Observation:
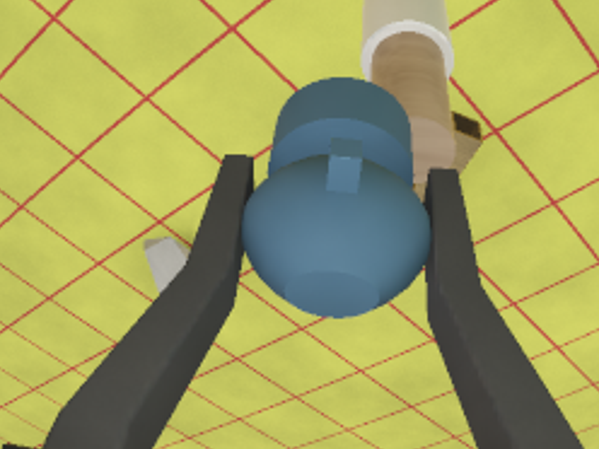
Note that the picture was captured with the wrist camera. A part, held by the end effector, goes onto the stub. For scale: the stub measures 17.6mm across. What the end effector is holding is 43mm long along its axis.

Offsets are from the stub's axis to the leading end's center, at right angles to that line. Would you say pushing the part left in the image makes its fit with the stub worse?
Yes
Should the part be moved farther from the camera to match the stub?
Yes
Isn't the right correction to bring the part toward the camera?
No
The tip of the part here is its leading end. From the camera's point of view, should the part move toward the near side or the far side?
Toward the far side.
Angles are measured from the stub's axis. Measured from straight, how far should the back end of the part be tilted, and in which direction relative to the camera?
2°, away from the camera
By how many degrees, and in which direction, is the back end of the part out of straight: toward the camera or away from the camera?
2°, toward the camera
